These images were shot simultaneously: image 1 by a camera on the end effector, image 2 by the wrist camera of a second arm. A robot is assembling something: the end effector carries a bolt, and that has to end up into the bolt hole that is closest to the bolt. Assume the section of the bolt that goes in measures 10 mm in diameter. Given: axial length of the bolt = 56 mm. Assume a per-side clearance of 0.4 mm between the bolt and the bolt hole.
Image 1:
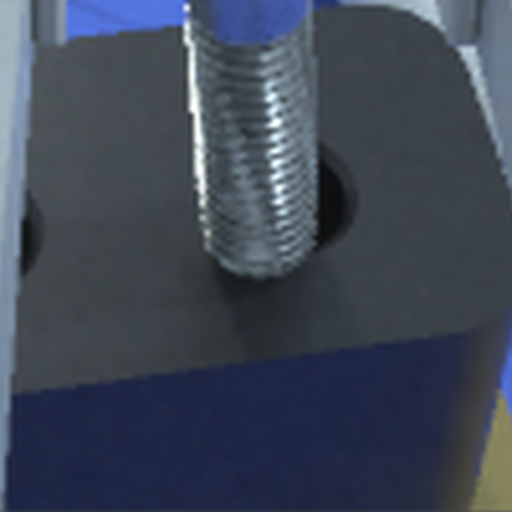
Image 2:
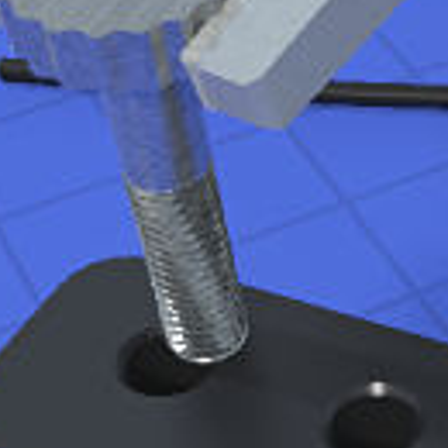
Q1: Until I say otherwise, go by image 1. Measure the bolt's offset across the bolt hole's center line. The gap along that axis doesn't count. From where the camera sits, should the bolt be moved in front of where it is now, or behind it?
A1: behind
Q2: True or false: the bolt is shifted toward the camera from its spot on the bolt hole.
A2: True
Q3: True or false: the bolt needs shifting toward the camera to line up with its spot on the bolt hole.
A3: False
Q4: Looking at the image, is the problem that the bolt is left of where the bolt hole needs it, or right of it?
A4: It's left of it.
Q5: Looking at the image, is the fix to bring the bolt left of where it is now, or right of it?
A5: The fix is to bring it right.
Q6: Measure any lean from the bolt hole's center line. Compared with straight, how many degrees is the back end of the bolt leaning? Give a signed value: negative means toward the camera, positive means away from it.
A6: +3°
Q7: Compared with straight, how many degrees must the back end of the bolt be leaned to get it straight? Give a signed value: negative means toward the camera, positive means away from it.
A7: -3°
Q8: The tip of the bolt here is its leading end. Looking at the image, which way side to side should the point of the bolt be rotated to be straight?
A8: Left
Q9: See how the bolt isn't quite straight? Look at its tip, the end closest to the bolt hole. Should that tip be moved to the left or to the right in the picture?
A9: Left
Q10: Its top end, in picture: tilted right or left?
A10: left
